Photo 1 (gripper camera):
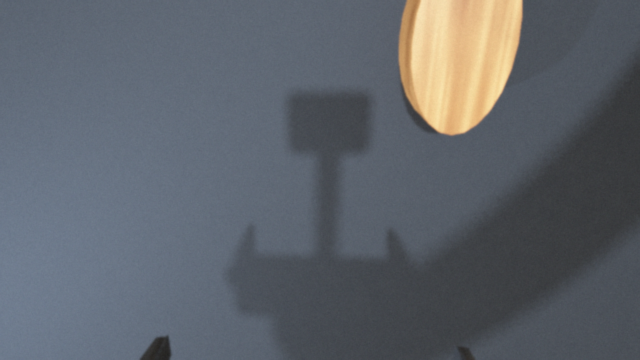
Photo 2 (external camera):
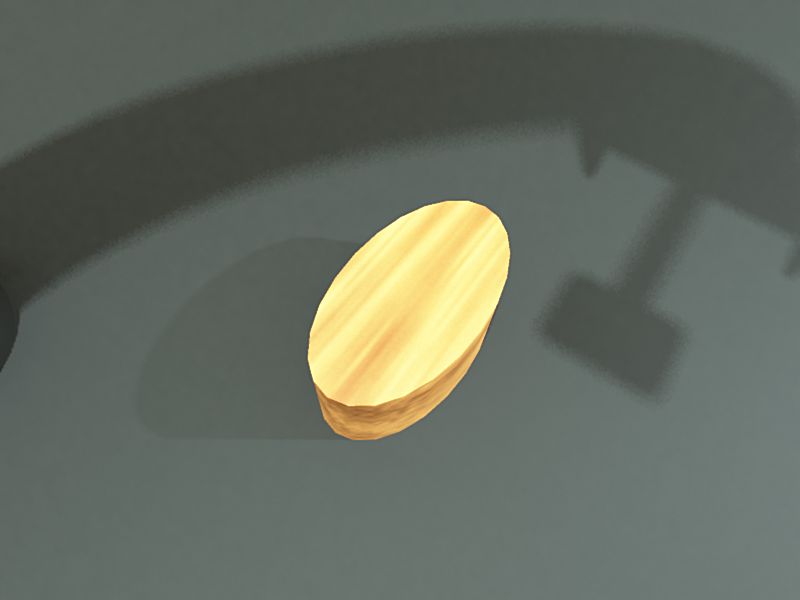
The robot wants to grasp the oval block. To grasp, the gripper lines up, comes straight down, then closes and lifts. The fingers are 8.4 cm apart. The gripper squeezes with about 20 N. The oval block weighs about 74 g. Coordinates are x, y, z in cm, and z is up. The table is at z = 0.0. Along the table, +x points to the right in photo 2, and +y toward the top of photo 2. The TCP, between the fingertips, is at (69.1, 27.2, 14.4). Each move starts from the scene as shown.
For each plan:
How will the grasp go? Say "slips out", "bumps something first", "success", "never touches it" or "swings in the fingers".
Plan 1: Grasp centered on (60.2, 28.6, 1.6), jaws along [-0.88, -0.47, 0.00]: bumps something first
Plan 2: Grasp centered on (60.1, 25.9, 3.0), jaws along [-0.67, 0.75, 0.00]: success
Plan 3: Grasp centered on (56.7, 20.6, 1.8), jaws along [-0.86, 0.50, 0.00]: slips out
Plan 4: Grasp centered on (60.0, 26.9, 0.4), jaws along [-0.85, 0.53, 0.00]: success
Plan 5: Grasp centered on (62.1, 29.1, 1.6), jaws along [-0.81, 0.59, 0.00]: never touches it
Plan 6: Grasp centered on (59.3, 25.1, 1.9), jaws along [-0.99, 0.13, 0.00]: success
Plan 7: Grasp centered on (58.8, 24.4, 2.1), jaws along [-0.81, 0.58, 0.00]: success
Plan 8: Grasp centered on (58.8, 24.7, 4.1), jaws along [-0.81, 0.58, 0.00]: never touches it
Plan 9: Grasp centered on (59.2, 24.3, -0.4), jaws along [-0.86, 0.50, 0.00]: bumps something first
